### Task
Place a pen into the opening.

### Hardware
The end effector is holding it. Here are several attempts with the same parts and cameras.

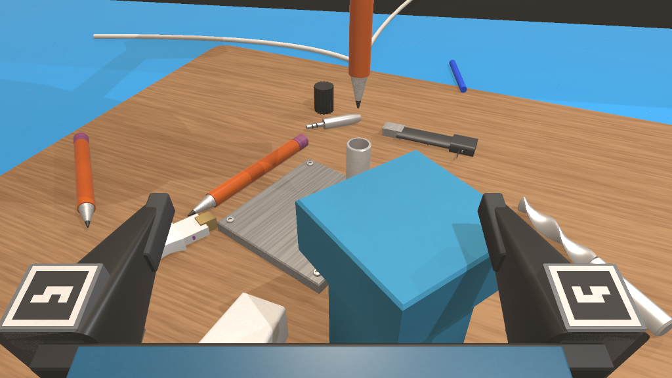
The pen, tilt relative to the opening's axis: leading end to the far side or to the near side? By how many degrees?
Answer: 0°

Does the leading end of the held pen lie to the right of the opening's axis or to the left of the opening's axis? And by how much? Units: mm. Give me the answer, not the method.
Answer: left, 1.0 mm
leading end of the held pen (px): (358, 107)

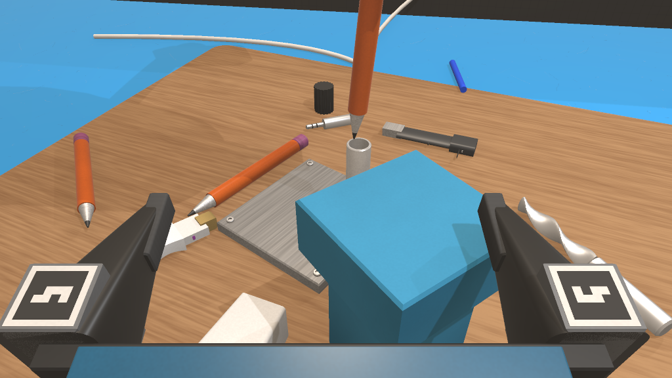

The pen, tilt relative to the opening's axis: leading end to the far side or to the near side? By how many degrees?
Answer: far side, 5°

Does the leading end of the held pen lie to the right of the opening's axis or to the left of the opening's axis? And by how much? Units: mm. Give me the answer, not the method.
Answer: left, 2.6 mm
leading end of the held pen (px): (354, 138)
